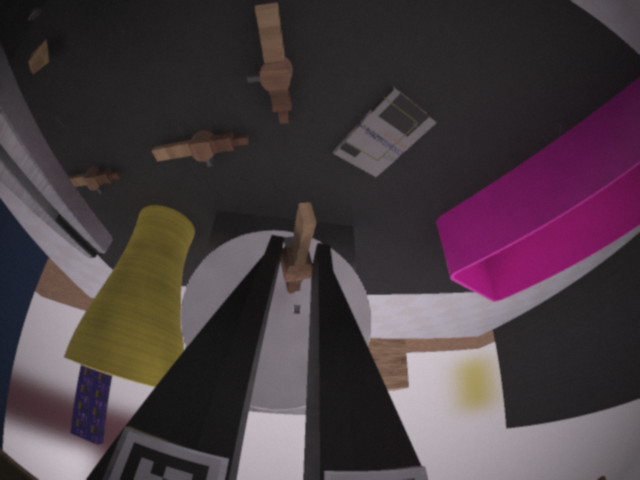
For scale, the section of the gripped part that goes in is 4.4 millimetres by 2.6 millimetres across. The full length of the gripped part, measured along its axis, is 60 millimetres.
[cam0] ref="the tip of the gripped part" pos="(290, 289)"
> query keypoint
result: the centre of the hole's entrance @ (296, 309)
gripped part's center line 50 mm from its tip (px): (303, 231)
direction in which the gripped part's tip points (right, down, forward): [-0.16, 0.56, 0.81]
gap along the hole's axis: 6.0 mm
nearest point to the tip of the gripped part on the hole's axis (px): (298, 305)
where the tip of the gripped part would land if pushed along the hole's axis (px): (289, 294)
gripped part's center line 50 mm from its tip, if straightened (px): (303, 231)
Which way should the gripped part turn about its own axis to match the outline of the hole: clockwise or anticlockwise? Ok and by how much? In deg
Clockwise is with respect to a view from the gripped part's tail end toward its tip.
Hard to tell from this view: probably between 39° clockwise and 10° clockwise. A closer look or another angle would help.
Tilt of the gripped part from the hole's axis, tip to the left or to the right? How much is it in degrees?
0°
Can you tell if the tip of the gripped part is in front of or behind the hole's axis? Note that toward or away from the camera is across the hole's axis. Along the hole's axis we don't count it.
behind
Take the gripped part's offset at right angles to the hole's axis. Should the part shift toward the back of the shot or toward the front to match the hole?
Toward the front
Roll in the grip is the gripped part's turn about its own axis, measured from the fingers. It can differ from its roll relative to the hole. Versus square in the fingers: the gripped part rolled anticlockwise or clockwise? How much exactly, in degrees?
Unclear from this view: somewhere between 1° clockwise and 29° anticlockwise. I'd look again from closer, or from another side.
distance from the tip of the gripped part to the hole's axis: 8.8 mm
